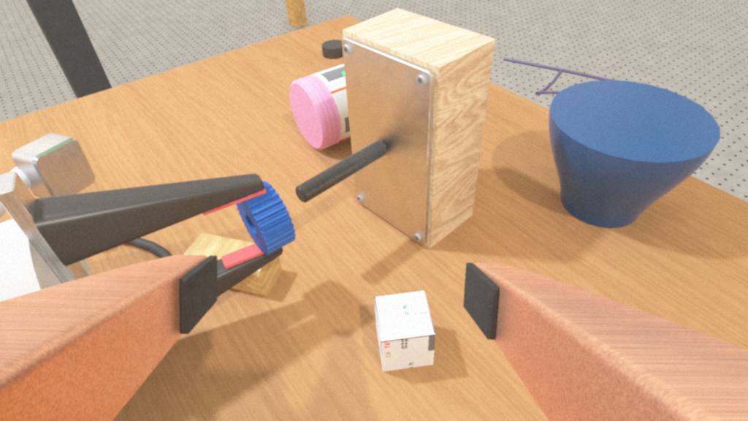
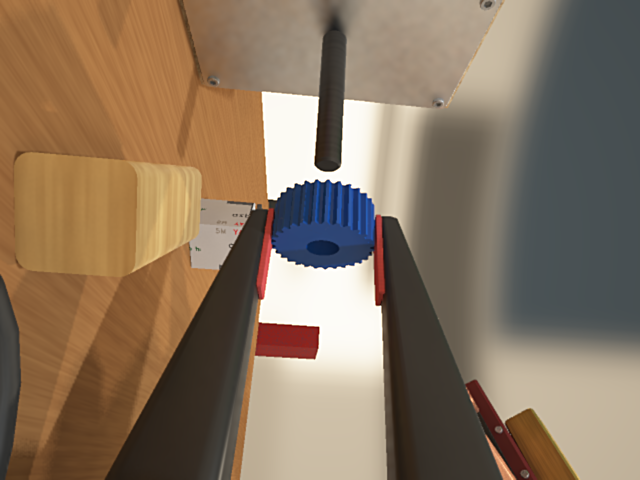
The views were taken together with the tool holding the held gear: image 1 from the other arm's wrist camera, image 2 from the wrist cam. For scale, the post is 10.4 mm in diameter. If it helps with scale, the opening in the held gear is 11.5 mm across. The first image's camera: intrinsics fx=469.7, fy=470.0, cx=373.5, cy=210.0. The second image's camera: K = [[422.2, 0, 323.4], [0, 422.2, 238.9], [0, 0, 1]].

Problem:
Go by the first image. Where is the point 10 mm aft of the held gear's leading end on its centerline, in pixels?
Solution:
(261,219)

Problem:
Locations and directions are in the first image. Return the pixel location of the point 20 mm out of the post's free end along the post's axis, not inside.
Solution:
(269,212)

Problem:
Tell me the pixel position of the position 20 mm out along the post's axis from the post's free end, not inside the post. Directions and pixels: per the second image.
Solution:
(324,215)

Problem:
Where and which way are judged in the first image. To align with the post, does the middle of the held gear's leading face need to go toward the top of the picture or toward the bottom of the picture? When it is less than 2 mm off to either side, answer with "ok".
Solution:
ok

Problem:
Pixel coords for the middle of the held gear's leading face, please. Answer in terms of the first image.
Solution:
(278,211)

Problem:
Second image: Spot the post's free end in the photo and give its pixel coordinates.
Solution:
(327,166)

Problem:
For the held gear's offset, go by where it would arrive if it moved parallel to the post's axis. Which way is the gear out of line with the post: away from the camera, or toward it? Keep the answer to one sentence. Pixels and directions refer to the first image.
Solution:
It is out of line toward the camera.

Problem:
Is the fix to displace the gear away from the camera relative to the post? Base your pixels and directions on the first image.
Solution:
Yes

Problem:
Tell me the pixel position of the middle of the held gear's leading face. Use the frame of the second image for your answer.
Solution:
(325,208)

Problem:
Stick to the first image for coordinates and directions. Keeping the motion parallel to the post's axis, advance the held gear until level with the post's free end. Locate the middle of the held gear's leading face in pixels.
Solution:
(302,197)

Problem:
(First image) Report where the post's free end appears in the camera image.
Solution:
(299,195)

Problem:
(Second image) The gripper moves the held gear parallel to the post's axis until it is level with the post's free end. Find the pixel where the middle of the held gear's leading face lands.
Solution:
(327,170)

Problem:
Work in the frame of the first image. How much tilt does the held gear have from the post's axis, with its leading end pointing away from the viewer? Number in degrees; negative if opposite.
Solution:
-5

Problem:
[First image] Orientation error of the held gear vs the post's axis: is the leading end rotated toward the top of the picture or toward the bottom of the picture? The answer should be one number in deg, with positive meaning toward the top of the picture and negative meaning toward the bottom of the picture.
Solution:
-4

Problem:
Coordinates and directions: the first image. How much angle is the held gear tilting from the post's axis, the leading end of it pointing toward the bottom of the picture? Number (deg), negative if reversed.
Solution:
4
